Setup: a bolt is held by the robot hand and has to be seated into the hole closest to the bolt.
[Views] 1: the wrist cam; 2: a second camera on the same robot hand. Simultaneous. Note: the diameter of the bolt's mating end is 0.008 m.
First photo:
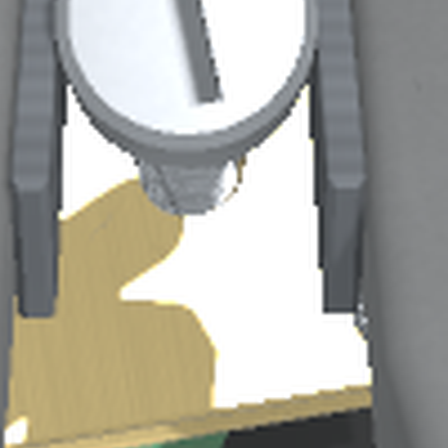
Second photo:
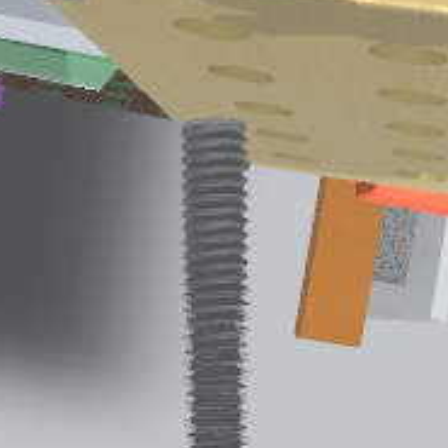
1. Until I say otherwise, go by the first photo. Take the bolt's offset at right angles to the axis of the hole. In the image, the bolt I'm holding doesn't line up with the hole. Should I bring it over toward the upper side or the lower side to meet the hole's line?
upper
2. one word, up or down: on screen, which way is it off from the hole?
down
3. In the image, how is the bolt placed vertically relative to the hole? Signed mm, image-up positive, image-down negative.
-3.2 mm
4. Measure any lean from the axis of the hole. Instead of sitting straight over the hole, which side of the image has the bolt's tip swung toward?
Right
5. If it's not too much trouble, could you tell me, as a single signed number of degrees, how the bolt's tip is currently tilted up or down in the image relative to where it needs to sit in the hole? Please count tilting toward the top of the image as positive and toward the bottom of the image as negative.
+3°
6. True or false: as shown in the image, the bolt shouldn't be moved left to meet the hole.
True
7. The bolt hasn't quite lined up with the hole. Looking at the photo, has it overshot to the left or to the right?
It has overshot to the left.
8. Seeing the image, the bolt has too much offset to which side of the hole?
The left
